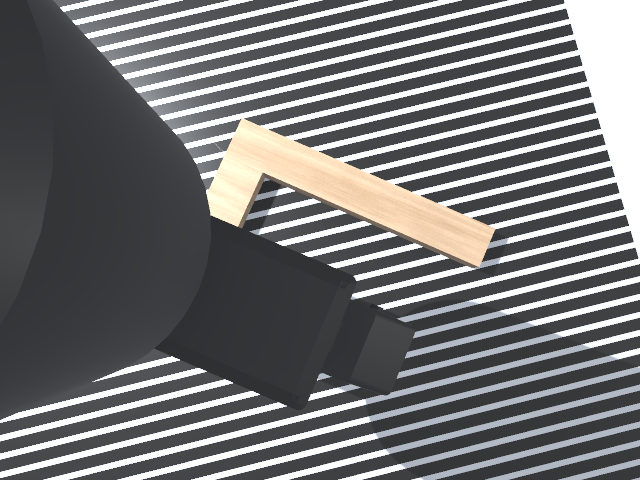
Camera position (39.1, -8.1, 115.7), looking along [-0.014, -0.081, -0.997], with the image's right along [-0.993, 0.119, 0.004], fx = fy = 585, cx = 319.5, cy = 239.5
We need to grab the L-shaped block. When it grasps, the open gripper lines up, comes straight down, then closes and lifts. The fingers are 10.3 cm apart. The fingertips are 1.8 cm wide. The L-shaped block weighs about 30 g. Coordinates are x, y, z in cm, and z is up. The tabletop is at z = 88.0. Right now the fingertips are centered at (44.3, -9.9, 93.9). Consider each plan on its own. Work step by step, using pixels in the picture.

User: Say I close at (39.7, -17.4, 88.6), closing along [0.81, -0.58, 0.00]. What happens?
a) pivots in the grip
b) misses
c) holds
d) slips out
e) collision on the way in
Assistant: Open fingertips: (186, 43) and (376, 145)
Their height above the table: 0.6 cm
Way in: clear.
Between the pads: nothing. They close 0.6 cm to the side of it.
Answer: b

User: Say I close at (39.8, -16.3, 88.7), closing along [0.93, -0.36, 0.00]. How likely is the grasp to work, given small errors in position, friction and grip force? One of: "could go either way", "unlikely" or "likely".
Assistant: Open fingertips: (176, 88) and (388, 141)
Their height above the table: 0.7 cm
Way in: clear.
The fingers overlap it by 0.6 cm from their tips.
They only catch its edge, so the first finger pushes it aside.
Answer: unlikely
